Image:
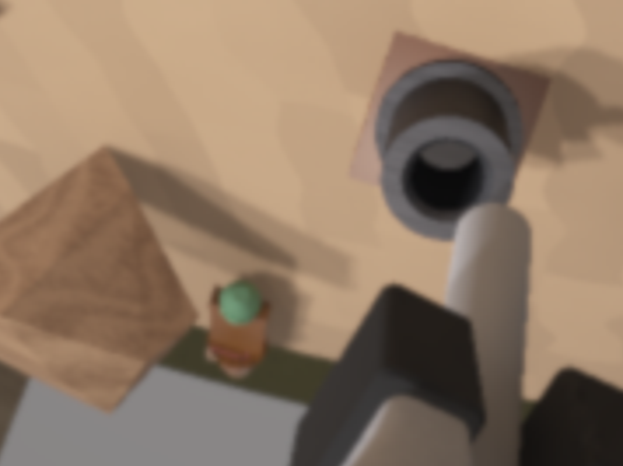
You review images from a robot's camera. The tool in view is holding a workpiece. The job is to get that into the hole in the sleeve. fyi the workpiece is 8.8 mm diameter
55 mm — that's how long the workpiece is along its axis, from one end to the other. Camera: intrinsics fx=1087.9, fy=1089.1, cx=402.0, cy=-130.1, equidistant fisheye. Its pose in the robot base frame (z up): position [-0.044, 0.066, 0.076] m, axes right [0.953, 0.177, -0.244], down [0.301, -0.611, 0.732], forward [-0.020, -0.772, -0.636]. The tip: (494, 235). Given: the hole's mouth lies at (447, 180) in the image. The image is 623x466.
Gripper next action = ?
Tilt the workpiece's tail end 5 degrees right and 9 degrees towards the camera, pivoting on its tip. Move the workpiece 5.3 mm left and 4.4 mm towards the camera. Then slide it straight in.
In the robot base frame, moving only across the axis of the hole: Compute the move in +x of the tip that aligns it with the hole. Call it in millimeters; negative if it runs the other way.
-6.5
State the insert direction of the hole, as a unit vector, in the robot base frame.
[0.00, -0.71, -0.71]
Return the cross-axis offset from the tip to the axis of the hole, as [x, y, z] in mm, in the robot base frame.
[-6.5, 1.7, -1.7]
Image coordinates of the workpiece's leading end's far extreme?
(495, 266)
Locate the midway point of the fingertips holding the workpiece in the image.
(469, 418)
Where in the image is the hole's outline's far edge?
(448, 215)
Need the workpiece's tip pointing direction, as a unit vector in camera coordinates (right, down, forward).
[0.14, -0.24, 0.96]
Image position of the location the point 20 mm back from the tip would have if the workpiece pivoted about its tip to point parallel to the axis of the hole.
(500, 317)
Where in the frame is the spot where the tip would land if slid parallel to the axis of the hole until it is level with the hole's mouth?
(492, 212)
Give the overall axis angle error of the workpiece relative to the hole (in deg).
10 degrees
